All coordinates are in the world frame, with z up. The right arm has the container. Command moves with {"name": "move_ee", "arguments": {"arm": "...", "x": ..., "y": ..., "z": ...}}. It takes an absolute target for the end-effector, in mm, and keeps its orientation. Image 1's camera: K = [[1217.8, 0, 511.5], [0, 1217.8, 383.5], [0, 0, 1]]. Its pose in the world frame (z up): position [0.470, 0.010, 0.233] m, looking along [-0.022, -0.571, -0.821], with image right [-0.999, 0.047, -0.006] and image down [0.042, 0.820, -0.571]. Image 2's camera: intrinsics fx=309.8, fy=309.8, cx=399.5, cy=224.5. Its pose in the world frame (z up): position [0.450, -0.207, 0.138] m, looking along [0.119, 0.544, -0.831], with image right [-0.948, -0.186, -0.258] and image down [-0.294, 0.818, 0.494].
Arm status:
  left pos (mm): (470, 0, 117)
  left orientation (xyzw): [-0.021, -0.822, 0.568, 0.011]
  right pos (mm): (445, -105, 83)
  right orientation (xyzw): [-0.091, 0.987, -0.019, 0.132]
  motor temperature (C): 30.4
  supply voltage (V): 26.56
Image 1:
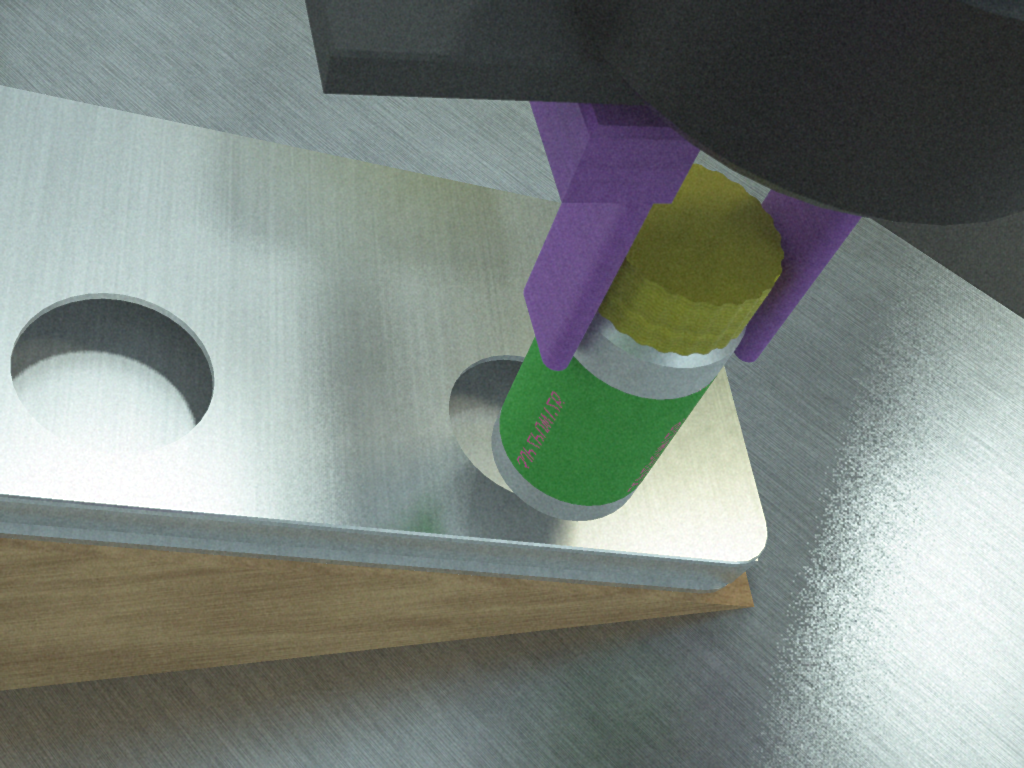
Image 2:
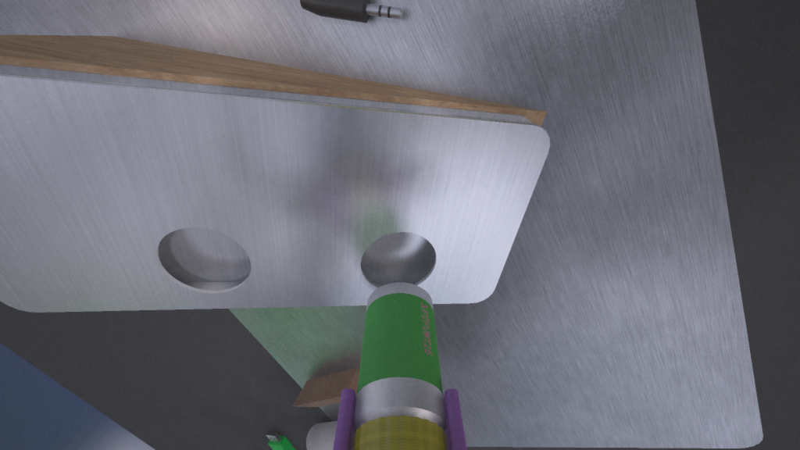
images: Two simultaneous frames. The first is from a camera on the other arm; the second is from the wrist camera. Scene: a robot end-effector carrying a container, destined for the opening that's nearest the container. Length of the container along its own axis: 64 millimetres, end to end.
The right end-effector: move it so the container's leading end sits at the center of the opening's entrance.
{"name": "move_ee", "arguments": {"arm": "right", "x": 450, "y": -118, "z": 74}}
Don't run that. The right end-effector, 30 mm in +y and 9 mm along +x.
{"name": "move_ee", "arguments": {"arm": "right", "x": 454, "y": -75, "z": 83}}
